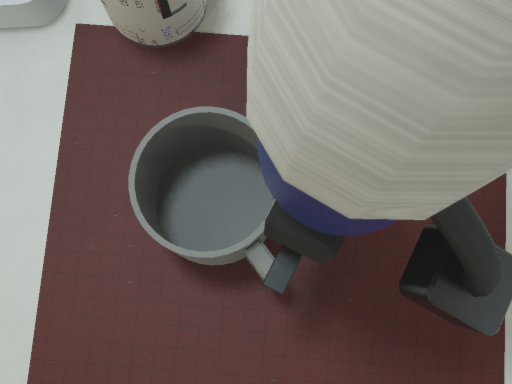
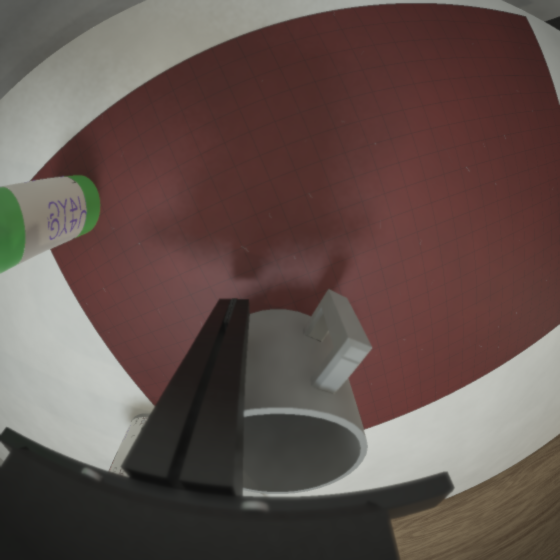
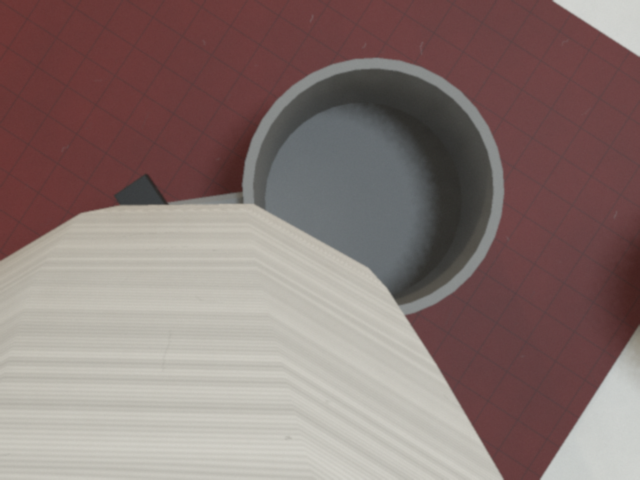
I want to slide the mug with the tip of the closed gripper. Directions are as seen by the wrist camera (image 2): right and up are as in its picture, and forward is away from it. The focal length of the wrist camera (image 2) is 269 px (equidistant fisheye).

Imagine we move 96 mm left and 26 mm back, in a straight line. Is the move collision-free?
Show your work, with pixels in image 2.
Path of the gripper's tip: [235, 305] to [56, 304]
Height above the table: 28 mm to 51 mm
Nothing is in the way.
Answer: Yes.
